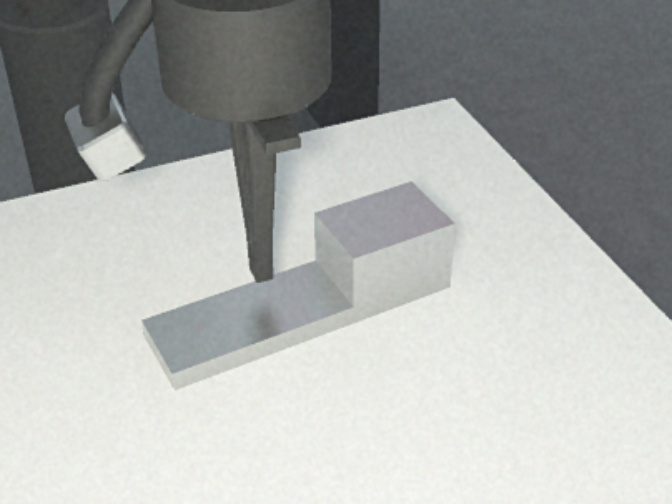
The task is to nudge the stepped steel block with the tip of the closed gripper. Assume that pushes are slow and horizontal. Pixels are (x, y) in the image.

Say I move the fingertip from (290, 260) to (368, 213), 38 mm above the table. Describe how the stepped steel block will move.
It slides, and turns clockwise by about 10° (seen from above).
